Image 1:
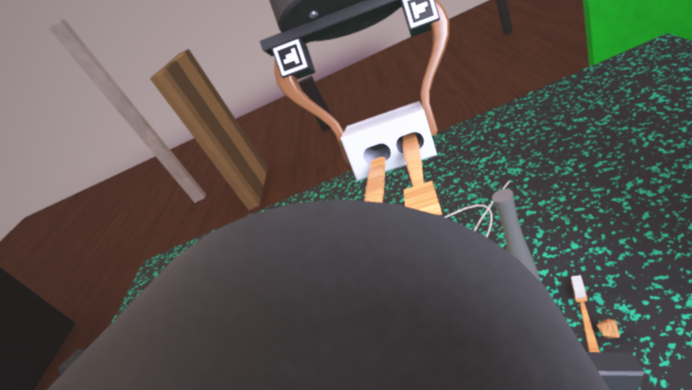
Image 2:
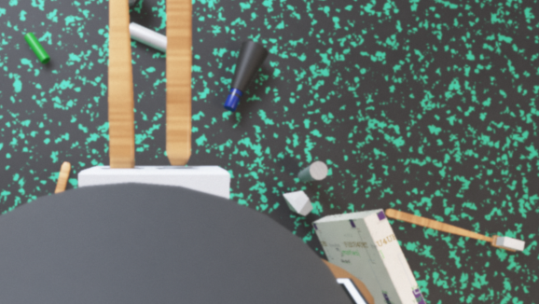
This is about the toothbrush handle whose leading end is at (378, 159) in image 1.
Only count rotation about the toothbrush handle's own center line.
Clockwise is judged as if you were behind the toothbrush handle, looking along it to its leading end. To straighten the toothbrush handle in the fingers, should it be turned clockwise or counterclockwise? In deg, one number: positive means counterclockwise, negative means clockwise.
-19
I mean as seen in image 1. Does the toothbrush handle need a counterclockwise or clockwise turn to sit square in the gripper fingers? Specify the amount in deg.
19° clockwise
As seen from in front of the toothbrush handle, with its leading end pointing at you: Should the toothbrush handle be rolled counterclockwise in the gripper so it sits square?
yes
